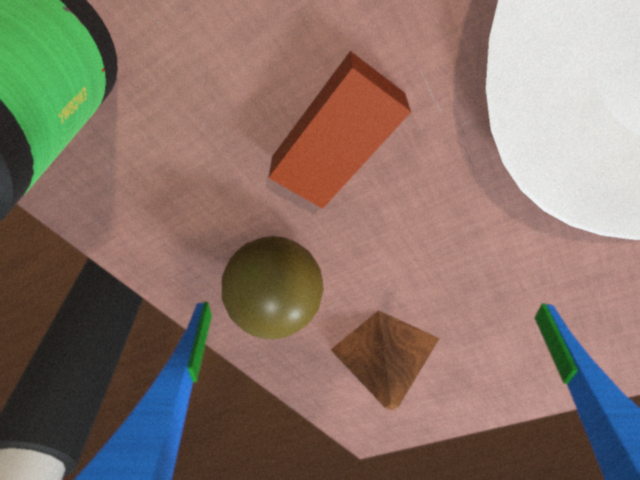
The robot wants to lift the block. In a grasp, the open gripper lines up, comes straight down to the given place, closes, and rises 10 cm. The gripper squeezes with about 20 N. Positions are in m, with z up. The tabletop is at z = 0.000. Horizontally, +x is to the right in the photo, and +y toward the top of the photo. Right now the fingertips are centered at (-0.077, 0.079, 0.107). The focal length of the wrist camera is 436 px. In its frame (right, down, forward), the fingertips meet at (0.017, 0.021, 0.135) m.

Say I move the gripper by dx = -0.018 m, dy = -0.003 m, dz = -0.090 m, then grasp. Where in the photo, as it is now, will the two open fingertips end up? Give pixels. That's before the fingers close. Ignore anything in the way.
(209, 160) and (426, 161)

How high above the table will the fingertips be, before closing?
0.017 m

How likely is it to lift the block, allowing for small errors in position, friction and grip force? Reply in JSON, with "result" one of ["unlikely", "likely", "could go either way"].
{"result": "could go either way"}
